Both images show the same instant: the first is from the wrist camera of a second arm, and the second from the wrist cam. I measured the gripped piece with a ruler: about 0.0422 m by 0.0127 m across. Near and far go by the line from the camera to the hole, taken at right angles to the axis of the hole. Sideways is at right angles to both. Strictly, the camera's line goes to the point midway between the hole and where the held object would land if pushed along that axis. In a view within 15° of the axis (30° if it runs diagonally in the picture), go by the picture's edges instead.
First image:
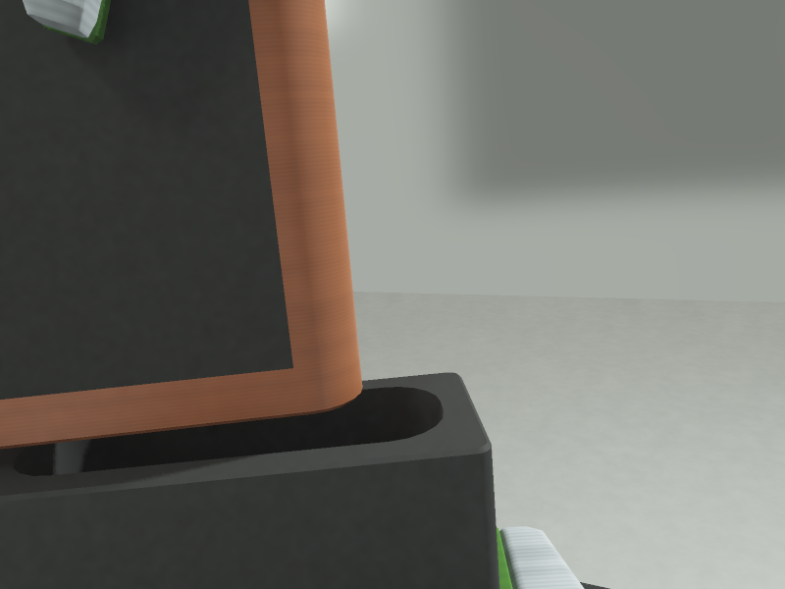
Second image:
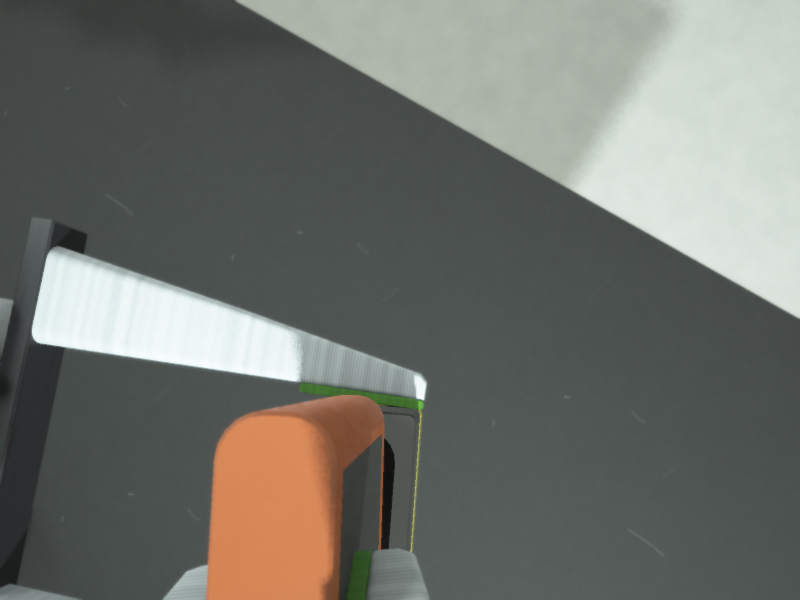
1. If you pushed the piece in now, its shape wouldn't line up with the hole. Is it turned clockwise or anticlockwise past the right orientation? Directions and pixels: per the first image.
It's turned anticlockwise past it.
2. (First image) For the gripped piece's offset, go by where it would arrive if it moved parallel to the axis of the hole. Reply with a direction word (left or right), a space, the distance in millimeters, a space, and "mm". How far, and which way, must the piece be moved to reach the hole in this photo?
right 7.1 mm
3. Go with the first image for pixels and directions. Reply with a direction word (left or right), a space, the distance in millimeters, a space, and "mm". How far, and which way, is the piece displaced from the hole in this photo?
left 7.1 mm
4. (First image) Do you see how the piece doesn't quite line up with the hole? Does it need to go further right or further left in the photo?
It needs to go further right.
